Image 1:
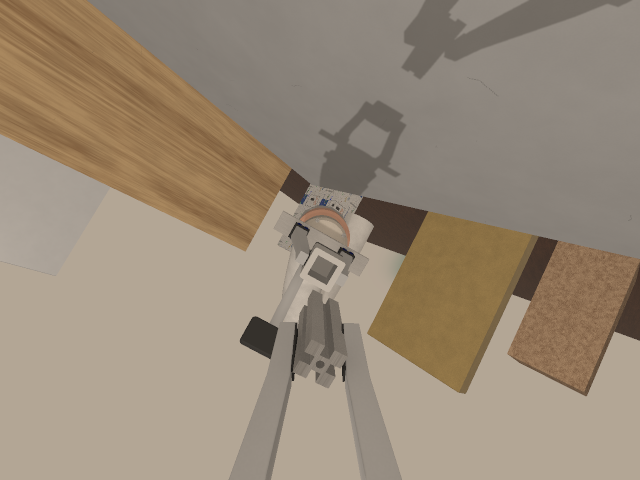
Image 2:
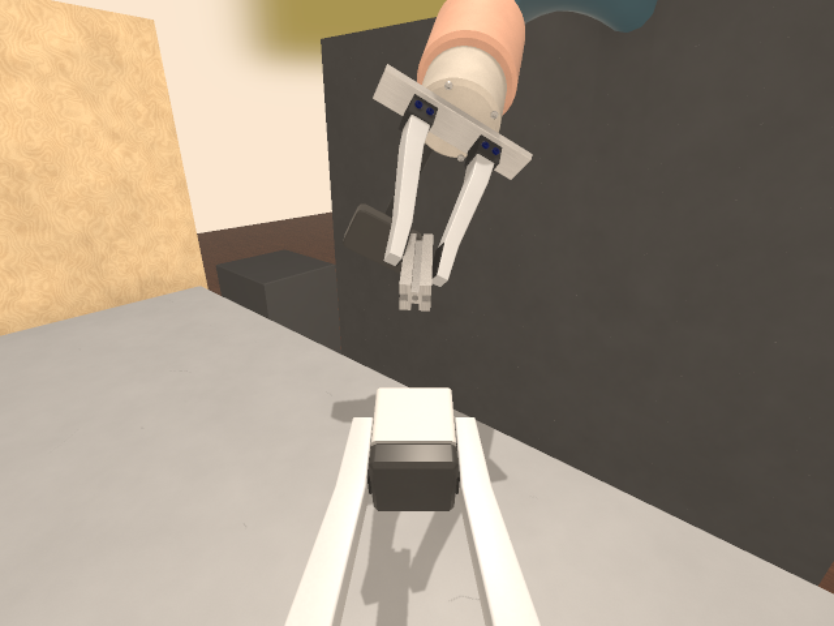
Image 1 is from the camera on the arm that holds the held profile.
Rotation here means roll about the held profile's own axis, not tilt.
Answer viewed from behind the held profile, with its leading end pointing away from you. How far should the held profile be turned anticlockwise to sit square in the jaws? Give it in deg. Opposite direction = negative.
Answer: 27
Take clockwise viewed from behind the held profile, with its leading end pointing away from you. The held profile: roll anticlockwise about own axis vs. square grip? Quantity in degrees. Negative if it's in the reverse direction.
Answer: -27
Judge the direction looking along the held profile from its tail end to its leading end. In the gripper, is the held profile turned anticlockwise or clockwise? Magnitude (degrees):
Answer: 27° clockwise
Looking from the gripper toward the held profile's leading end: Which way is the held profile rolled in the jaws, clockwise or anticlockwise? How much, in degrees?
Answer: 27° clockwise
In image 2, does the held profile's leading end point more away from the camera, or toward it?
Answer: Toward
